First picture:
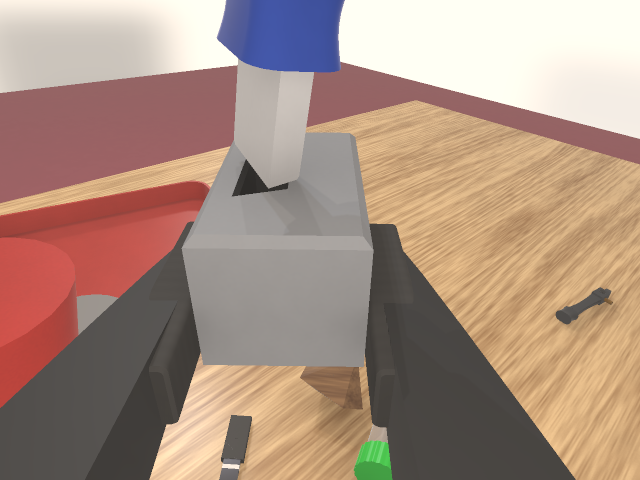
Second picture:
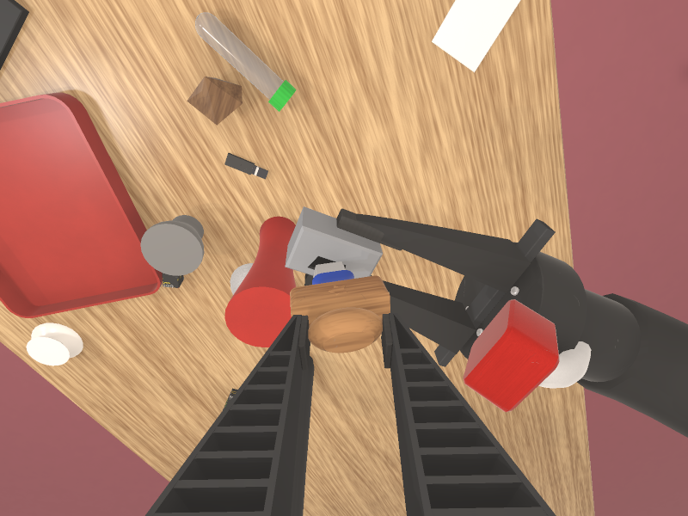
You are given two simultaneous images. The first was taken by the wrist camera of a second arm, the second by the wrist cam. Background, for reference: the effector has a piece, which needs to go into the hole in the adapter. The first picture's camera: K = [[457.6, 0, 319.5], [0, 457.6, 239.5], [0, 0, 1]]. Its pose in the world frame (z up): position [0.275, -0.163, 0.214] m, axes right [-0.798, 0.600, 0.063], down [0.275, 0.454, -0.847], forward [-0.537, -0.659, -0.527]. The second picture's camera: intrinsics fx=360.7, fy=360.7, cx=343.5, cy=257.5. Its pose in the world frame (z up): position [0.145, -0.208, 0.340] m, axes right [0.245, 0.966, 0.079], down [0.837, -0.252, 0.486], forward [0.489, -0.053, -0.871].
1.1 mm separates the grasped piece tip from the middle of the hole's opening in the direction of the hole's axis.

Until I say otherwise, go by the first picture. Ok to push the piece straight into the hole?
No. Swing the piece's rear end 8.1° to the left and 3.1° further from the camera, pivoting on its tip. Roll it 27.3° clockwise, as seen from its rear end. Then push it straight in.
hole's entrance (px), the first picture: [266, 169]
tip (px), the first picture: [266, 163]
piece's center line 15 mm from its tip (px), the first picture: [275, 74]
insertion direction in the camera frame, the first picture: [-0.01, 0.84, 0.54]
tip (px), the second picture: [329, 268]
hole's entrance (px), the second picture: [329, 267]
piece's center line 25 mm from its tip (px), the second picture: [335, 293]
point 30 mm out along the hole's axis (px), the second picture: [331, 305]
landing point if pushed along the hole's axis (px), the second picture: [329, 266]
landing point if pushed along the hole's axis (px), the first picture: [266, 169]
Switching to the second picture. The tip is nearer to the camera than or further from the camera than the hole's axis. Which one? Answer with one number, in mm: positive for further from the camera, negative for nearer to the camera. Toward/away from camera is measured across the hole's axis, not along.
0
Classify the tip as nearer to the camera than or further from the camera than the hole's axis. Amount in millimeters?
0 mm
